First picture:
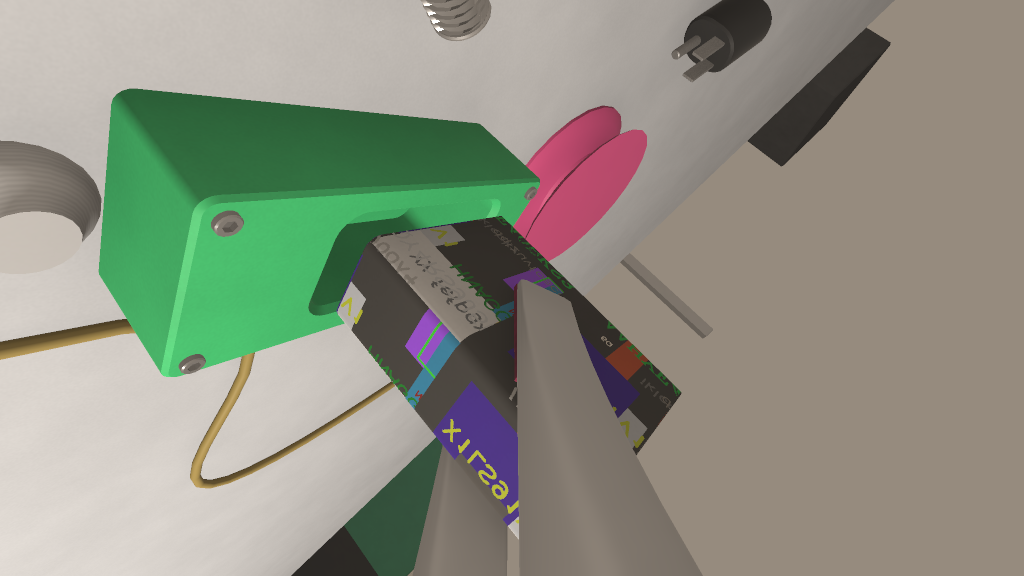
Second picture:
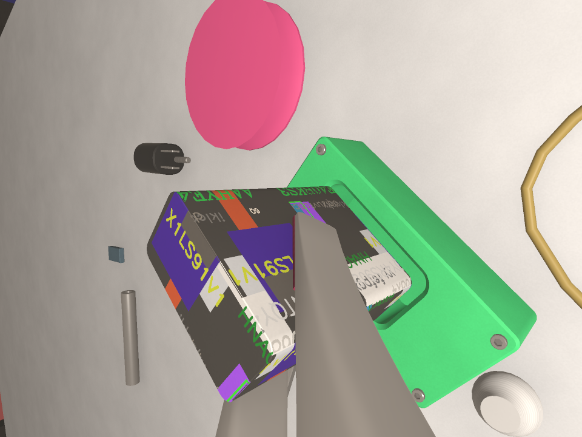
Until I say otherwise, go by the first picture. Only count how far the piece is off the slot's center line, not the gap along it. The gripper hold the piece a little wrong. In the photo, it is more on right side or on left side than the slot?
Right side
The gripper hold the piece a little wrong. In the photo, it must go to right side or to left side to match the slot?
Left side
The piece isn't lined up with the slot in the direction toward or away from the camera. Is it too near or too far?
Too far
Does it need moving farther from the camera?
No.
